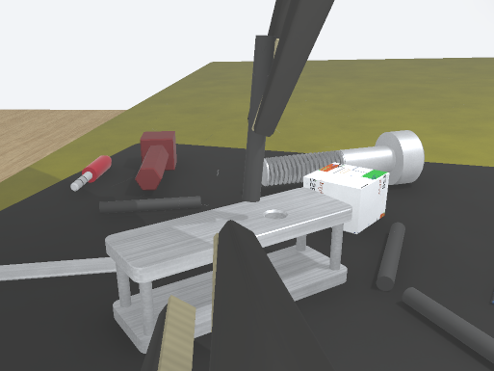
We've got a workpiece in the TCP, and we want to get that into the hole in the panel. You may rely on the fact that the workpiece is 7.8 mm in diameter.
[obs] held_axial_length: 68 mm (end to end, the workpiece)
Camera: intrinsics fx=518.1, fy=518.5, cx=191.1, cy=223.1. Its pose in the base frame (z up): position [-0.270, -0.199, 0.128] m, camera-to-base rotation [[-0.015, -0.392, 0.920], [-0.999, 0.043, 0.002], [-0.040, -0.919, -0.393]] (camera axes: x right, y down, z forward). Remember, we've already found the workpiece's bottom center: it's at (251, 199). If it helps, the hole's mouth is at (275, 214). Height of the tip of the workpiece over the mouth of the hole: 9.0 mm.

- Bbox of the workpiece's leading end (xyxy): [242, 196, 259, 202]
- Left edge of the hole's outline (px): (264, 214)
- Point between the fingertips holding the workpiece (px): (258, 129)
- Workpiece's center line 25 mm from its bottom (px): (256, 142)
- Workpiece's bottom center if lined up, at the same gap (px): (275, 195)
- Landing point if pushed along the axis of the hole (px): (250, 218)
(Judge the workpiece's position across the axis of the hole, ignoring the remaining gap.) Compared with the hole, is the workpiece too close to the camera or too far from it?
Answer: Too close
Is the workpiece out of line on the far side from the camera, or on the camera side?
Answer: On the camera side, 5.1 mm.
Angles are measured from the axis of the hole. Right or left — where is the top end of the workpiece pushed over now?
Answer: It is pushed over to the right.
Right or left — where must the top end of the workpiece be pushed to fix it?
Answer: It must be pushed to the left.
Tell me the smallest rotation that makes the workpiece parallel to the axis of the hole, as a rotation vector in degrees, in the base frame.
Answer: [-5, -2, 0]
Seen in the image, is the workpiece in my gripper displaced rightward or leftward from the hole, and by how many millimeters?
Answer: Leftward, 10.8 mm
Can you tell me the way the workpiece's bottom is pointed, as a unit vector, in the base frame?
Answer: [-0.04, 0.09, -1.00]
